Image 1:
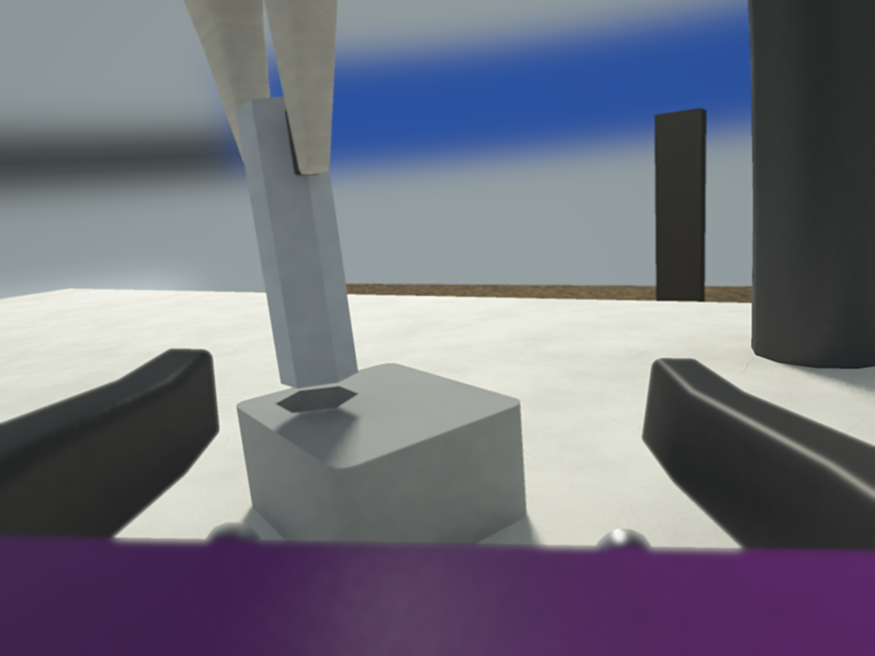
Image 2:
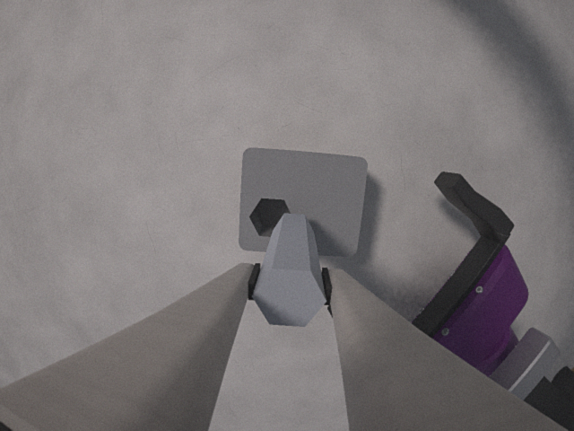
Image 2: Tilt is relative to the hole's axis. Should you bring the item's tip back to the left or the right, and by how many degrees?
The left, 4°
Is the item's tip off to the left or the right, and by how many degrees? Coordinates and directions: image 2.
The right, 4°
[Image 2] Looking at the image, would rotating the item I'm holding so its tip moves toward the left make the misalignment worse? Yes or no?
No
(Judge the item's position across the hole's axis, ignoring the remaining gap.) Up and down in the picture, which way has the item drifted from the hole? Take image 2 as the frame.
Down
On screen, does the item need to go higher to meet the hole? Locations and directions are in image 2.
Yes
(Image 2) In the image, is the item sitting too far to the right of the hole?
Yes
